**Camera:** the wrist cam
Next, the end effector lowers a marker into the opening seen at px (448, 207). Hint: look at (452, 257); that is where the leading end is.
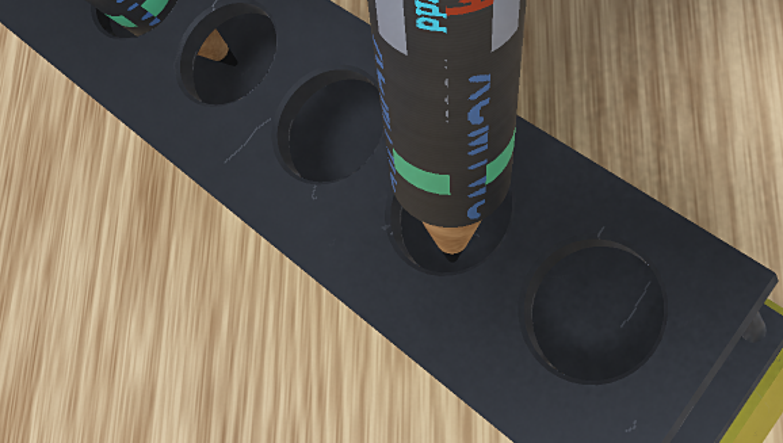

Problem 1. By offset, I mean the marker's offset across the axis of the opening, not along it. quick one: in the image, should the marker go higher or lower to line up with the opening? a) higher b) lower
a
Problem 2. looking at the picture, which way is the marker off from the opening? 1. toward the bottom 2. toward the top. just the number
1
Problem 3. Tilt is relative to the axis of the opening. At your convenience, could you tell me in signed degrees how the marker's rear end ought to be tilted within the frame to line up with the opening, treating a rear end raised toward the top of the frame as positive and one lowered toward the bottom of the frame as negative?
-9°
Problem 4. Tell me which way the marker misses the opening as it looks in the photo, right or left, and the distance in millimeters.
Right, 3.8 millimeters
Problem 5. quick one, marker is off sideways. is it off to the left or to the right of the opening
to the right
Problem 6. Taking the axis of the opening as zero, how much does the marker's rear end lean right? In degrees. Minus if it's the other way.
20
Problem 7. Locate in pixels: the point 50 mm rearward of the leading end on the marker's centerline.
(449, 105)
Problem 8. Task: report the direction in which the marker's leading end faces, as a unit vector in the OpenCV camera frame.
[0.04, 0.52, 0.86]
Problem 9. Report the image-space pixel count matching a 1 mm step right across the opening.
5.2
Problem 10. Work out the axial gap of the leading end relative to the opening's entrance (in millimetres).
8.6 mm
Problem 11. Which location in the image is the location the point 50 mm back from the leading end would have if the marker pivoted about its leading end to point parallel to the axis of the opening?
(319, 167)
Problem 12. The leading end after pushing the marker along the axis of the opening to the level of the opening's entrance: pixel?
(469, 269)
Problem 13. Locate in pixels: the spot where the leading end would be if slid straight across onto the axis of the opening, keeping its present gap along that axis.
(431, 194)
